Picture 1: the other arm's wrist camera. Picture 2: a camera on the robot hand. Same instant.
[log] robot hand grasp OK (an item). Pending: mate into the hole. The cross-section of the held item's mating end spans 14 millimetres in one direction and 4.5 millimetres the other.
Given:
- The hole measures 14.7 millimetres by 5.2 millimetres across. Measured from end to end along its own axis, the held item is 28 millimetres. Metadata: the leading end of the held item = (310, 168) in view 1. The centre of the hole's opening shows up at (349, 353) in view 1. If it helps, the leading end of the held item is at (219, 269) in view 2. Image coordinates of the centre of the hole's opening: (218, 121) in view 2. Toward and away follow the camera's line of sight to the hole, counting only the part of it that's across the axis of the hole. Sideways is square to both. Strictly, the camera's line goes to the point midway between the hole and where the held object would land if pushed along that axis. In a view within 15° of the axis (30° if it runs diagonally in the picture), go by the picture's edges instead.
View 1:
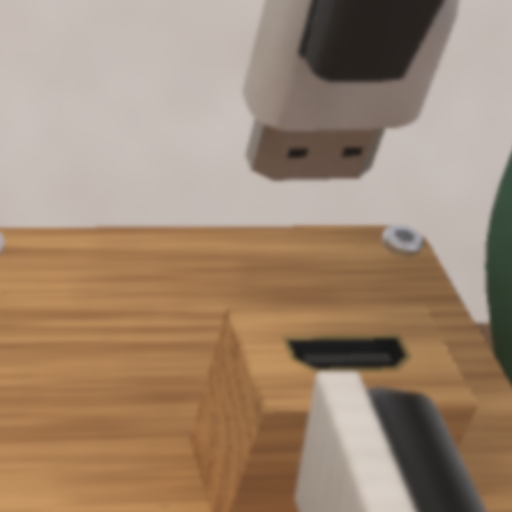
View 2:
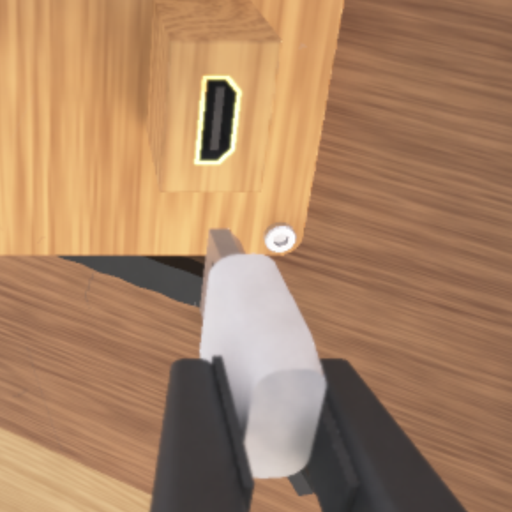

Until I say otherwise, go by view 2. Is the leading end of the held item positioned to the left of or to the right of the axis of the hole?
left
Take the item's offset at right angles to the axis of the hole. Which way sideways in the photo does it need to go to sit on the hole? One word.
right
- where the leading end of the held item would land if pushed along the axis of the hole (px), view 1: (258, 335)
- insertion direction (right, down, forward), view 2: [0.00, -0.48, 0.88]
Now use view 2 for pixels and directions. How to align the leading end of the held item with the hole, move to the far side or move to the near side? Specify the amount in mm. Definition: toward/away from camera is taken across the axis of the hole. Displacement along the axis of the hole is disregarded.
9 mm to the near side
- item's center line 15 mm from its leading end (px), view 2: (248, 342)
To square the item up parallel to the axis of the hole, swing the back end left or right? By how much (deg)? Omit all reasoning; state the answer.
3 deg left
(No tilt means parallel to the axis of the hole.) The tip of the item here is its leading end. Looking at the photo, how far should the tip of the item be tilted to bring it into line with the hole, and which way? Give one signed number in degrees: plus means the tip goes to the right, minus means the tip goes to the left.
3°
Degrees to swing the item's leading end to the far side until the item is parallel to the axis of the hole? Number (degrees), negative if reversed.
3
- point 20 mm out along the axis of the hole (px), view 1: (394, 232)
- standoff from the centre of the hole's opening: 27 mm
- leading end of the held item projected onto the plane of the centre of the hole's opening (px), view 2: (192, 179)
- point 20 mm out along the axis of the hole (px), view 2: (242, 178)
